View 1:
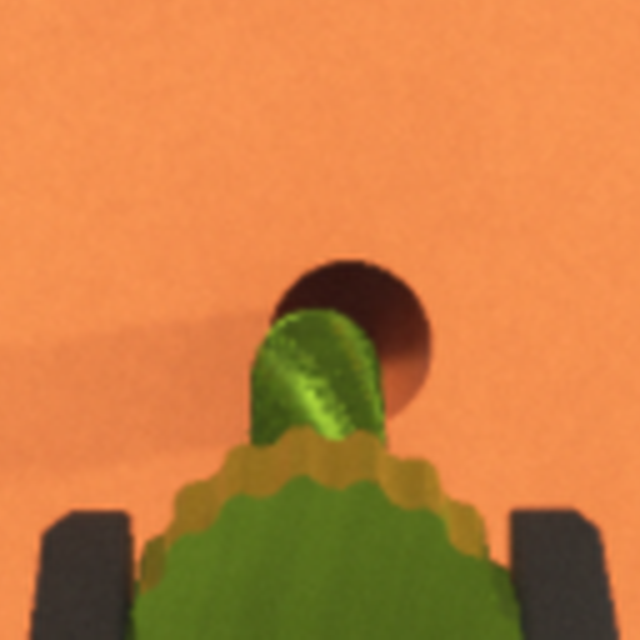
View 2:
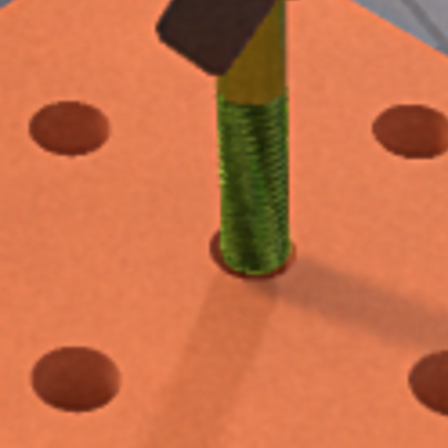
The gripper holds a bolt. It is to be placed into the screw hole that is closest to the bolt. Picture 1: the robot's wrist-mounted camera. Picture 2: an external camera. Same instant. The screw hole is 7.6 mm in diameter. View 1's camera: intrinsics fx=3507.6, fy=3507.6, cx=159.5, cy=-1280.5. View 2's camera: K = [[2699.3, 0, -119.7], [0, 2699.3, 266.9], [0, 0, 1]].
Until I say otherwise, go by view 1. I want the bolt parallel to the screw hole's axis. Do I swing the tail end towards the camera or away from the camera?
Away

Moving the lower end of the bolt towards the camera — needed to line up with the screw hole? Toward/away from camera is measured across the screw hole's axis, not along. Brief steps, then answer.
View 1: tip at (316, 375), screw hole at (350, 344)
View 2: tip at (255, 253), screw hole at (252, 249)
Let g be the gap along the axis, d the offset away from view 1's camera, and s the offset to the right in view 1
s ≈ -1.6 mm
In view 1 it looks 1.2 mm out along the axis: 0.36 g + 0.93 d + 0.01 s = 1.2
In view 2 it looks -0.3 mm out along the axis: 0.72 g - 0.23 d + 0.66 s = -0.3
Solving: g = 1.3 mm, d = 0.8 mm
Answer: Yes
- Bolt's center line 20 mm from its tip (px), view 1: (319, 527)
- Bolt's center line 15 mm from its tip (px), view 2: (252, 117)
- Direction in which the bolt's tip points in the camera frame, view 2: [0.11, 0.74, 0.66]
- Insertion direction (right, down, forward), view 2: [0.02, 0.71, 0.70]
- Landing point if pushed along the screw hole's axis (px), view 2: (254, 264)
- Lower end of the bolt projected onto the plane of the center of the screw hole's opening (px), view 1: (316, 363)

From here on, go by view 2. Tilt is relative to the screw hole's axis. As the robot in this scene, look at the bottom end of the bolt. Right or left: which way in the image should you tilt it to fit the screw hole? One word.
left

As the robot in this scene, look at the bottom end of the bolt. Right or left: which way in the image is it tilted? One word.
right

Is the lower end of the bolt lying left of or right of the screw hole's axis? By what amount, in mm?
0.3 mm right
